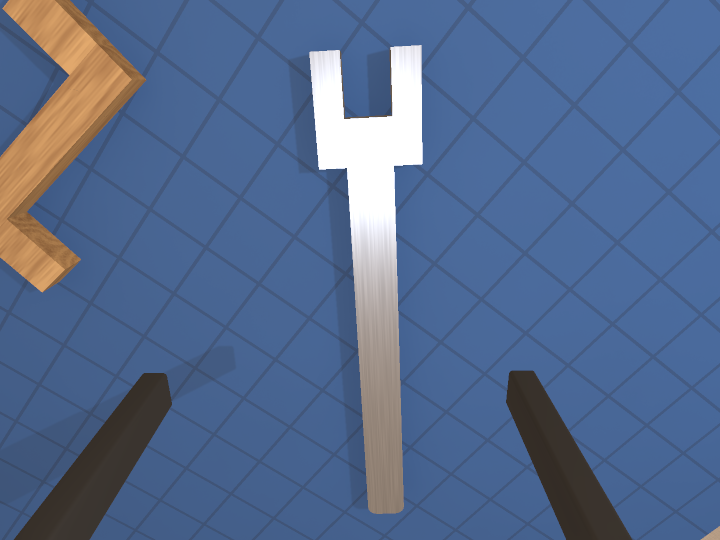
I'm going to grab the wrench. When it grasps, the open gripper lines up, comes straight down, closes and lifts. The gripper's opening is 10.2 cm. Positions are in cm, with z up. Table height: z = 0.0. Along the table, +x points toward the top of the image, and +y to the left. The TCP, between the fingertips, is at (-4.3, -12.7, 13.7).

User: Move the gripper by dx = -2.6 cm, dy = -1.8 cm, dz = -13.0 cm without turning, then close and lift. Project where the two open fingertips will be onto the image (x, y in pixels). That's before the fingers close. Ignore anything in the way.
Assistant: (293, 296) and (472, 294)

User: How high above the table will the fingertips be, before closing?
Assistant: 0.6 cm

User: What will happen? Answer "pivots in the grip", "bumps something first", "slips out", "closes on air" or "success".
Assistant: success
